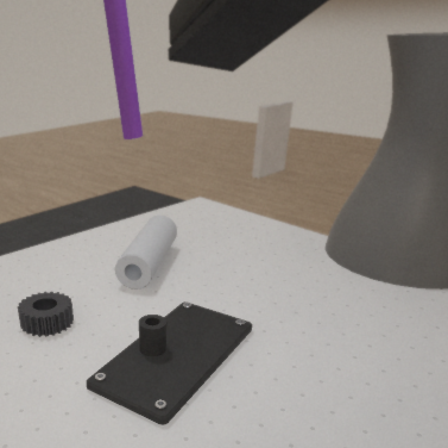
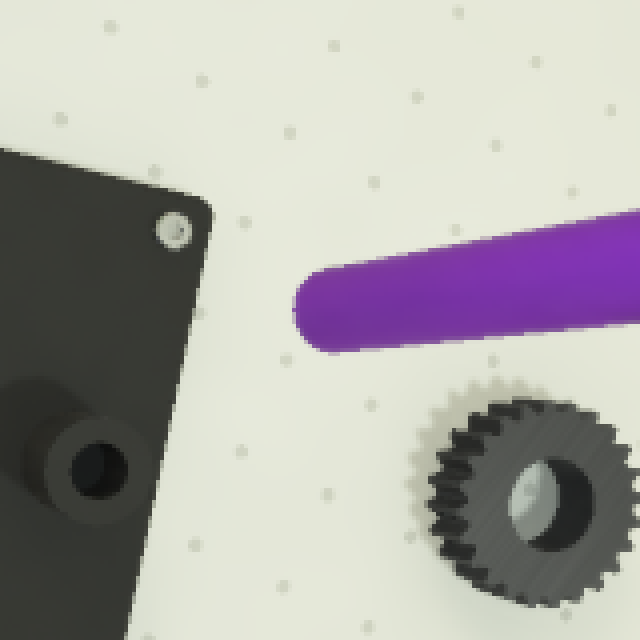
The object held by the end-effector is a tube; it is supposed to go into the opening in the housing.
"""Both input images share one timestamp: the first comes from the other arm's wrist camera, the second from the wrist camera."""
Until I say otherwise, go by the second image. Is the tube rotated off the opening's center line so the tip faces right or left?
left
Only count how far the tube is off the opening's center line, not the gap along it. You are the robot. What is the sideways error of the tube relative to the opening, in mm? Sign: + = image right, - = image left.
-1.0 mm
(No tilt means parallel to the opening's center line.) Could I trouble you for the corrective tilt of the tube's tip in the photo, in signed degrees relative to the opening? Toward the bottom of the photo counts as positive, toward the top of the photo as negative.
-4°
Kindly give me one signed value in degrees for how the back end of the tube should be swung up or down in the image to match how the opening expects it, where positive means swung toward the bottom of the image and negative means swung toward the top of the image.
+4°
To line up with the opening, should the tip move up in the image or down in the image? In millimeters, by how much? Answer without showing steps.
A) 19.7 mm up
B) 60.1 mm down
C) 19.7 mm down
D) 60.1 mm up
C
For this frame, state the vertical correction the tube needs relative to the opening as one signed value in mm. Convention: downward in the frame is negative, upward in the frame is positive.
-19.7 mm
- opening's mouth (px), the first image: [152, 321]
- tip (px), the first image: [133, 136]
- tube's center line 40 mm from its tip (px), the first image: [114, 2]
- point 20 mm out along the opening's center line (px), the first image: [152, 283]
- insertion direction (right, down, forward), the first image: [0.03, 0.87, 0.50]
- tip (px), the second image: [332, 310]
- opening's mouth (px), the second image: [99, 471]
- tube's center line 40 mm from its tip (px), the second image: [612, 270]
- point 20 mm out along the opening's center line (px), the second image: [139, 485]
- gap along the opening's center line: 87.3 mm
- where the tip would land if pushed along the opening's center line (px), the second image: [91, 310]
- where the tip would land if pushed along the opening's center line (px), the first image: [138, 344]
